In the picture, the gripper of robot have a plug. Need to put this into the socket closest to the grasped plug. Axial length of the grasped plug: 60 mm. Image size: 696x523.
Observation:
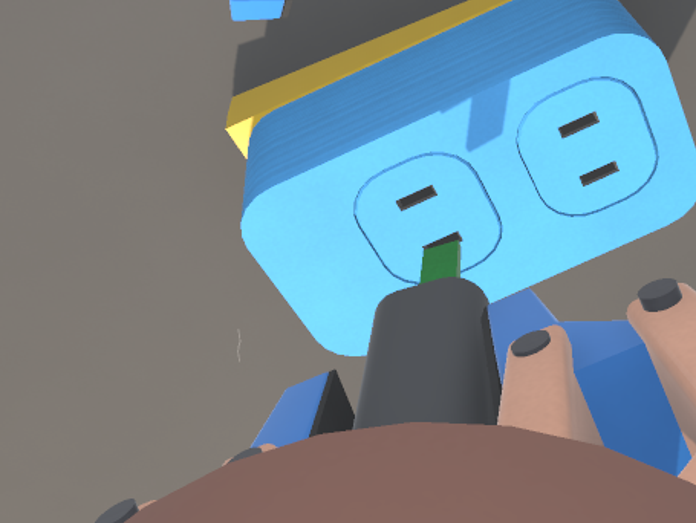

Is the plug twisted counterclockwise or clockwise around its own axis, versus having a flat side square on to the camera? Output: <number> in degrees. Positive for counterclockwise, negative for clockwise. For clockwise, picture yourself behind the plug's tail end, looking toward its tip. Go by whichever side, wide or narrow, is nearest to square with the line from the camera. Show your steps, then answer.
Across its tip, its midline runs from [438, 282] to [472, 272]
Square to the camera, that would run from [437, 276] to [473, 278]
So it's rolled about 23° counterclockwise
Answer: +23

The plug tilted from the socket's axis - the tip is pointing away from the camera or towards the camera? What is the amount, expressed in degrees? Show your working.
If it were straight, the plug would be seen about 45° from end-on
It's seen about 36° from end-on
Its tail end leans 45 - 36 = 9° towards the camera, so its tip points away from the camera
Answer: away, 9°

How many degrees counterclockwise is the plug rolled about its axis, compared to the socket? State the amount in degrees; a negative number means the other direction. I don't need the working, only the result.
-3

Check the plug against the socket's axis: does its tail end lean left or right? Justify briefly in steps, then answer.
Tip at [455, 277]
30 mm back along its center line: [448, 414]
If it were straight, that would be at [493, 433]
The difference has a component of 39.2 px left
At about 7.3 px/mm, that's 39.2 / 7.3 = 5.4 mm
Its tail end leans asin(5.4 / 30) = 10° that way, so its tip points right
Answer: left
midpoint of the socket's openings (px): [429, 221]
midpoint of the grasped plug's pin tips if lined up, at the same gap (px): [444, 284]
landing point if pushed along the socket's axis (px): [440, 215]
